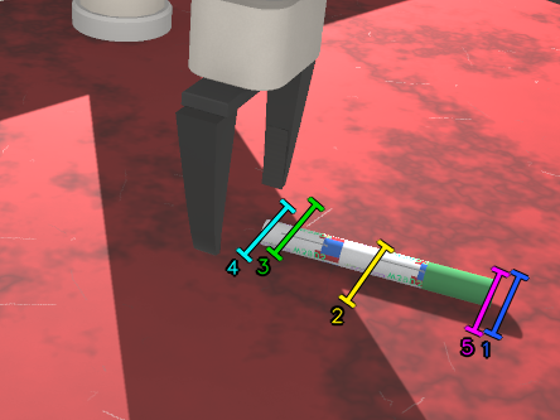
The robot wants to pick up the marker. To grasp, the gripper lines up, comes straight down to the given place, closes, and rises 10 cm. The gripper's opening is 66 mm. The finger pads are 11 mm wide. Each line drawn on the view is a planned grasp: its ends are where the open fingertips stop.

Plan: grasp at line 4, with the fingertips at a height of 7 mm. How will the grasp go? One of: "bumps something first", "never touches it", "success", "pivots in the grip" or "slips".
success
